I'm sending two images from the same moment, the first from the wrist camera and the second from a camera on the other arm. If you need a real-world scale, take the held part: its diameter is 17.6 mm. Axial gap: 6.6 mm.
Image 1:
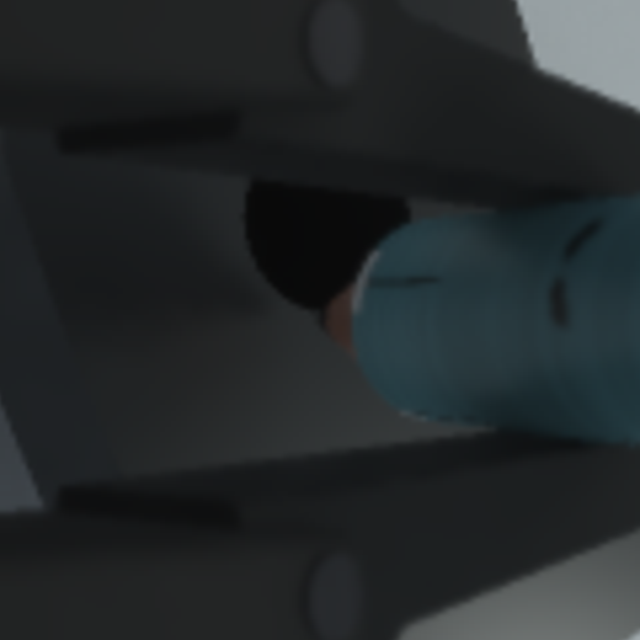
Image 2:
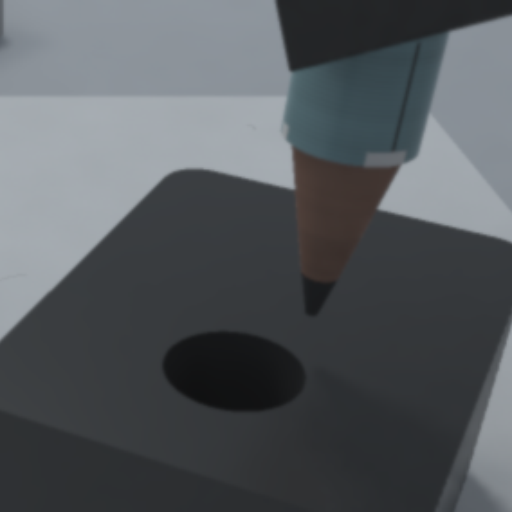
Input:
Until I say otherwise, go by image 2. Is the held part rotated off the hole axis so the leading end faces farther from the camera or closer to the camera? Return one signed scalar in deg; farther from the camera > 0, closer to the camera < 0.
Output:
-3

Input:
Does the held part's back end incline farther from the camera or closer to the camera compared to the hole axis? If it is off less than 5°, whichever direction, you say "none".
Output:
none

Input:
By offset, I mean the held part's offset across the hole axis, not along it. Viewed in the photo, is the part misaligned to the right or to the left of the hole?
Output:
Right

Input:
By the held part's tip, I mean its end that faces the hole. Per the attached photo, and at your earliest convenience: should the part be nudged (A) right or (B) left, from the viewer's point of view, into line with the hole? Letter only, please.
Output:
B

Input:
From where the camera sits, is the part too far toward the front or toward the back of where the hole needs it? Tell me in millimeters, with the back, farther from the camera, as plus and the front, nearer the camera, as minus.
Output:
+6.9 mm

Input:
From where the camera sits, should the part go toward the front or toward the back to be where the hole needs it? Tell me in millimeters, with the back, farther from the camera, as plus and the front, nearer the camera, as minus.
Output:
-6.9 mm
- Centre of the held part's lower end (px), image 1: (325, 320)
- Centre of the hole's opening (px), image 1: (329, 219)
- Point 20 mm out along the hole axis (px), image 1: (413, 194)
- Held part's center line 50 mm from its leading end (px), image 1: (597, 320)
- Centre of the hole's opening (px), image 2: (234, 369)
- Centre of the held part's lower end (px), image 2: (311, 313)
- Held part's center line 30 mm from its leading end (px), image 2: (357, 103)
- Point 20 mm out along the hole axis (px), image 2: (251, 241)
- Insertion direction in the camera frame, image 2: [-0.04, 0.80, 0.60]
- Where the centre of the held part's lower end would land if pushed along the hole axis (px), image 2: (304, 353)
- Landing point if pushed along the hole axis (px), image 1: (300, 323)

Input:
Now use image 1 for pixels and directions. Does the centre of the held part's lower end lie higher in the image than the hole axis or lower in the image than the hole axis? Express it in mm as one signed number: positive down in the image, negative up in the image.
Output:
10.0
